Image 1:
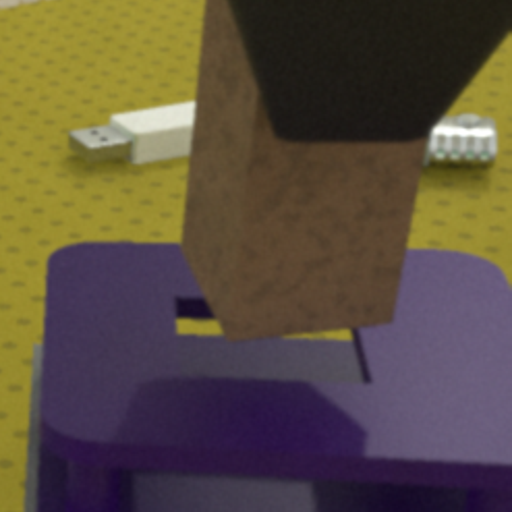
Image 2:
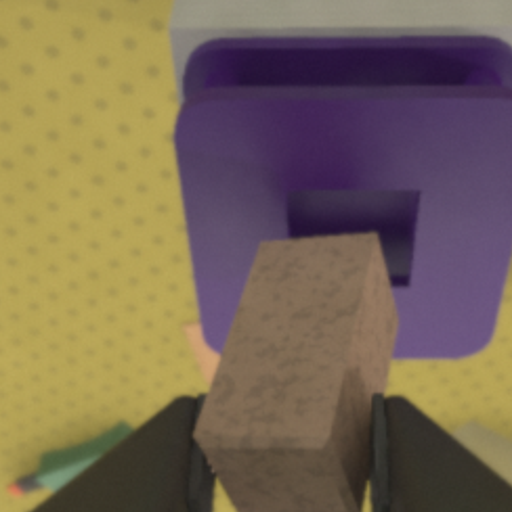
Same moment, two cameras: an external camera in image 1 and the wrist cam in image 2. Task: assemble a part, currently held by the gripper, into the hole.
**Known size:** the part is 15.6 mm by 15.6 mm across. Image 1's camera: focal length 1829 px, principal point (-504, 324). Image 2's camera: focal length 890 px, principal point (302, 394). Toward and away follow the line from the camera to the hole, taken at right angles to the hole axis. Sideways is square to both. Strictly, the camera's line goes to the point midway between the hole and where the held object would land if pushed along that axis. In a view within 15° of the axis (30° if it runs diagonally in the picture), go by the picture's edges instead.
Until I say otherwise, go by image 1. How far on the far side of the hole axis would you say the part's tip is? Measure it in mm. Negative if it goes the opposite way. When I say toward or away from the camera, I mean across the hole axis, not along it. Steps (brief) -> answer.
Image 1: tip at (281, 292), hole at (268, 338)
Image 2: tip at (333, 277), hole at (351, 241)
Let g be the gap along the axis, d the offset away from image 1's camera, and s the offset to the right in image 1
s ≈ 0.8 mm
In image 1 it looks 4.7 mm out along the axis: 0.89 g + 0.46 d = 4.7
In image 2 it looks -2.6 mm across the axis (right is positive): 0.98 d - 0.18 s = -2.6
Solving: g = 6.6 mm, d = -2.5 mm
Final answer: -2.5
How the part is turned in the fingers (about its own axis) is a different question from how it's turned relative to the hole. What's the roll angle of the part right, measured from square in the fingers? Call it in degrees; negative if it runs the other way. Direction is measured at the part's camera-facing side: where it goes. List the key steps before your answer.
Across its tip, its midline runs from (211, 299) to (351, 284)
Square in the fingers, that would run from (208, 289) to (355, 294)
So it's rolled about 15° right
Final answer: 15
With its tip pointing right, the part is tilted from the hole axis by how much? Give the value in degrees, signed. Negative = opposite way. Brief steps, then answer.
Tip at (281, 292)
10 mm back along its center line: (292, 210)
If it were straight, that would be at (290, 201)
The difference has a component of 3.2 px right
At about 11.1 px/mm, that's 3.2 / 11.1 = 0.3 mm
Its tail end leans asin(0.3 / 10) = 2° that way, so its tip points left
Final answer: -2
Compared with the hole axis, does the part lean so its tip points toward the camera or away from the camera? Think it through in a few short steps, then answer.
Tip at (281, 292)
10 mm back along its center line: (292, 210)
If it were straight, that would be at (290, 201)
The difference has a component of 7.8 px toward the camera
At about 4.13 px/mm, that's 7.8 / 4.13 = 1.9 mm
Its tail end leans asin(1.9 / 10) = 11° that way, so its tip points away from the camera
Final answer: away
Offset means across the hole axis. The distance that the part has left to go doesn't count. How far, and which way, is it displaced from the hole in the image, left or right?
0.8 mm right
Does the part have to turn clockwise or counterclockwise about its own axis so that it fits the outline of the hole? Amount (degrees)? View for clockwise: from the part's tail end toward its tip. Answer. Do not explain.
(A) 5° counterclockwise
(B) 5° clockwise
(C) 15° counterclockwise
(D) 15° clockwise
D
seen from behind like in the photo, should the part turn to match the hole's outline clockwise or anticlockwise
clockwise
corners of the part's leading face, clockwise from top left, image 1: (191, 260), (327, 244), (377, 325), (233, 341)
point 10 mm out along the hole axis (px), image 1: (277, 250)
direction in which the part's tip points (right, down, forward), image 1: [0.15, 0.78, 0.61]
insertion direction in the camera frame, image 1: [0.10, 0.89, 0.45]
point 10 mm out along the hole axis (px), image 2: (353, 291)
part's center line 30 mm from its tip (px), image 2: (285, 455)
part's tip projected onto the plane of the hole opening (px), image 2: (332, 244)
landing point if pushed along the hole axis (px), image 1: (275, 350)
